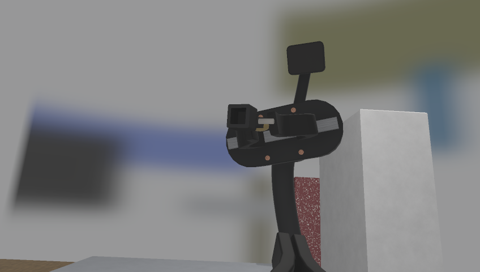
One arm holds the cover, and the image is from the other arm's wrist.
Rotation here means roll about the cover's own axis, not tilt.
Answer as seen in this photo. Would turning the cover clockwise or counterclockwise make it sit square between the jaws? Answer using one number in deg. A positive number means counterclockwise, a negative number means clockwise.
13
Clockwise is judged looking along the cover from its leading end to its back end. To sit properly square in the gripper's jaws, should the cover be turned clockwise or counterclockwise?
counterclockwise
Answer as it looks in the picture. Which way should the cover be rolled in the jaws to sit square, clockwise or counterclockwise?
counterclockwise
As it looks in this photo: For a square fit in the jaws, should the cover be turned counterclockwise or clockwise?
counterclockwise
